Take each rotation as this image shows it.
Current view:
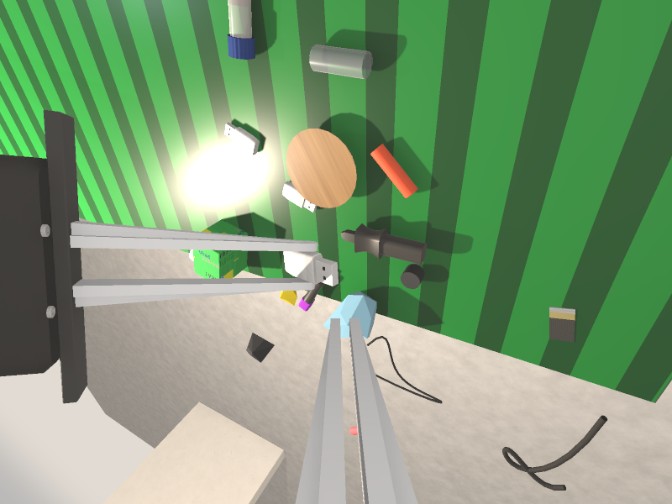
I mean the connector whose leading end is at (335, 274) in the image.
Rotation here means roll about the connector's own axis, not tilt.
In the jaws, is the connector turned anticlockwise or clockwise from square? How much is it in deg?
anticlockwise, 12.8 degrees
